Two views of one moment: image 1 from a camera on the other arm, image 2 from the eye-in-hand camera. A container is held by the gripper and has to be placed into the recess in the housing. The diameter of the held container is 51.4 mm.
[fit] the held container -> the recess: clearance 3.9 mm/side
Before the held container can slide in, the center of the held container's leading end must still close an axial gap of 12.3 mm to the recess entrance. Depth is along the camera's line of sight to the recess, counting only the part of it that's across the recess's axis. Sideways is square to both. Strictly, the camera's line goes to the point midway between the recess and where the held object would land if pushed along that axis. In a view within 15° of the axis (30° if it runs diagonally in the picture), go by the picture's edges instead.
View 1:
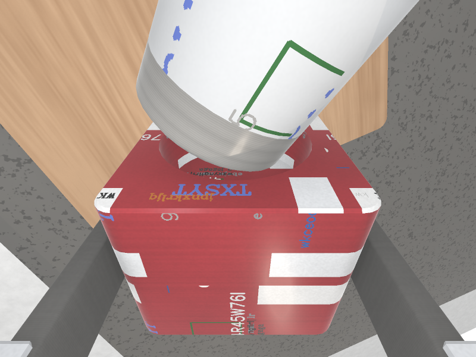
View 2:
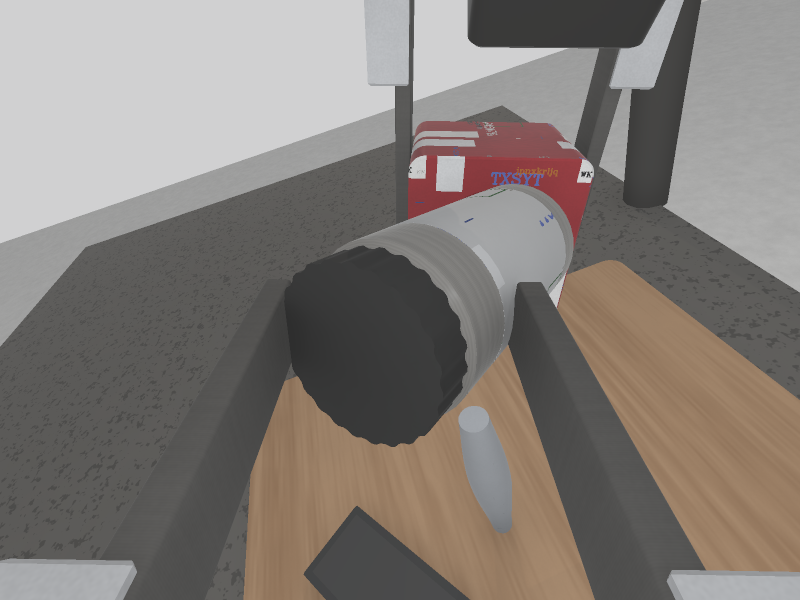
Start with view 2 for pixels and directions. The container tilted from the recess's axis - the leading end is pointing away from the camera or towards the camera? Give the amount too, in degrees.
Away, 20°
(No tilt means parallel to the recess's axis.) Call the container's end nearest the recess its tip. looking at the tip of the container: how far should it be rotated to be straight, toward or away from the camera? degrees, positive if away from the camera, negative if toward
-20°
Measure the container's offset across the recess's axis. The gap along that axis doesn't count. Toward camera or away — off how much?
6.6 mm toward the camera.
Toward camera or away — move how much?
6.6 mm away from the camera.
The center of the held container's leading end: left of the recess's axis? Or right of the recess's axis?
Right
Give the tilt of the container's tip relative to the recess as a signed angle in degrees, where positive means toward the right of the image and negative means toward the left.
+24°
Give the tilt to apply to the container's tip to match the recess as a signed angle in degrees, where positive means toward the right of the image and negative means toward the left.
-24°
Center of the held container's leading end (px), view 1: (214, 117)
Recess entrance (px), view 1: (235, 138)
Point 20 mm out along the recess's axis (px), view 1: (235, 85)
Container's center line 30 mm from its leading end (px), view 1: (263, 28)
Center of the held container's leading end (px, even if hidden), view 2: (513, 243)
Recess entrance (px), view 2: (491, 249)
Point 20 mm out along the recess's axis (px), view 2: (496, 270)
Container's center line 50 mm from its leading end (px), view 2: (463, 278)
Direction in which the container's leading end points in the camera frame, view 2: [0.55, -0.35, 0.76]
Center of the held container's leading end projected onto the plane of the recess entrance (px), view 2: (509, 230)
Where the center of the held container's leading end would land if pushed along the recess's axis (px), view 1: (216, 149)
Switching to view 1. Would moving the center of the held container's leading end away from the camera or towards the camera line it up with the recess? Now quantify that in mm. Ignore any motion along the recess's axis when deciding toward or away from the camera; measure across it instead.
Away, 9.4 mm
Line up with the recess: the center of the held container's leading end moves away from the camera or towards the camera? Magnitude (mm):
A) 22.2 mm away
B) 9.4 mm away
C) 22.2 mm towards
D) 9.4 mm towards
B
